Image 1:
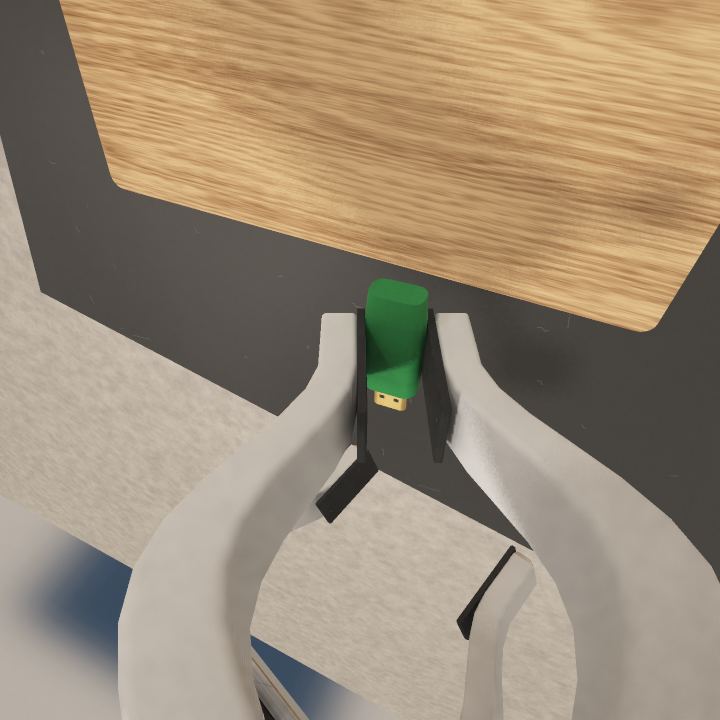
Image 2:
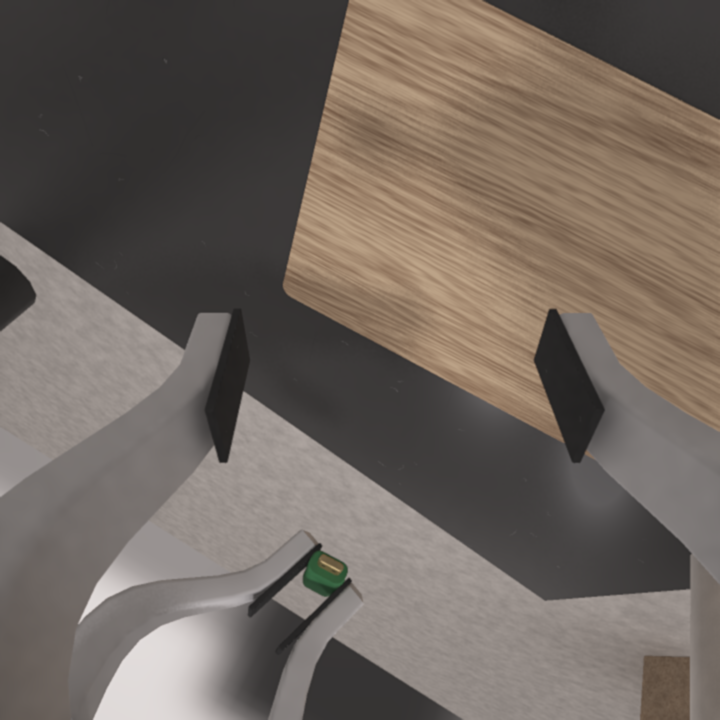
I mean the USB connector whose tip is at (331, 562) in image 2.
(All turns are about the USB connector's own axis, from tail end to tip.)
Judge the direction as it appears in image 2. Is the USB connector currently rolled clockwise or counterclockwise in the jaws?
counterclockwise
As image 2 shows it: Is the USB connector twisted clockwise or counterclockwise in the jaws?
counterclockwise
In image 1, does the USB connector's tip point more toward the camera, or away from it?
away
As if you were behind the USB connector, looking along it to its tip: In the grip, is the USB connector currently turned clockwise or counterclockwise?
clockwise
